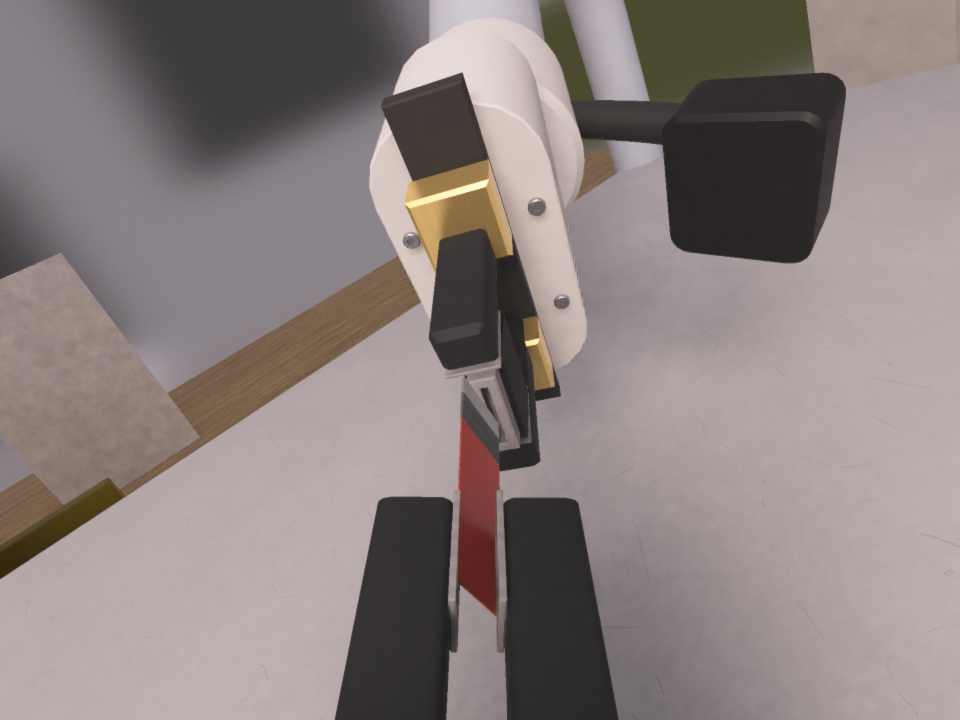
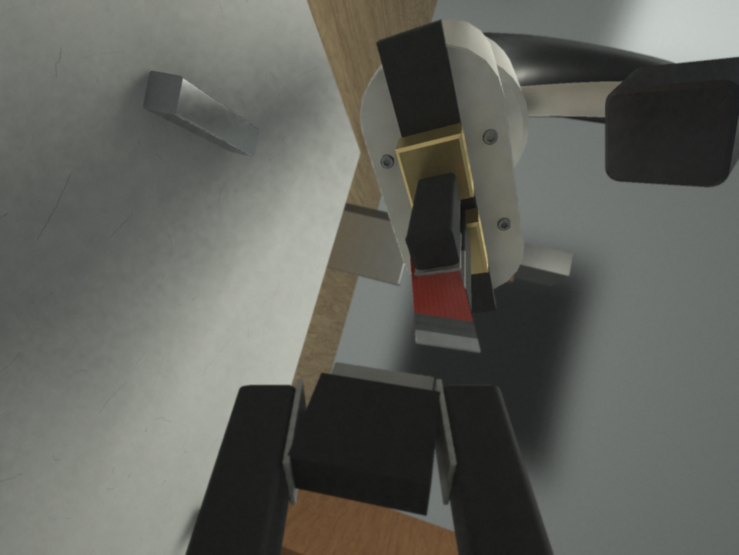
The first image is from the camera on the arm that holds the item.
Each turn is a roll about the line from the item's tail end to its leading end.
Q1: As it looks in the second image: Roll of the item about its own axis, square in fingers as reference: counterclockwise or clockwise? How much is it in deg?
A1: 27° clockwise
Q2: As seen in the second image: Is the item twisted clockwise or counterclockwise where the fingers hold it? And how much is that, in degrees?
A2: 27° clockwise
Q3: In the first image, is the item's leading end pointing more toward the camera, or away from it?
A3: Away
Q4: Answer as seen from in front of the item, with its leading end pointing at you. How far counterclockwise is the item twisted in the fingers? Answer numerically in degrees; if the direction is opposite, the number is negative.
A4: -27
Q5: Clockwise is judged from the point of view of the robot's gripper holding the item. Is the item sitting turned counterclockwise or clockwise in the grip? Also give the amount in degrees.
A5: 27° counterclockwise
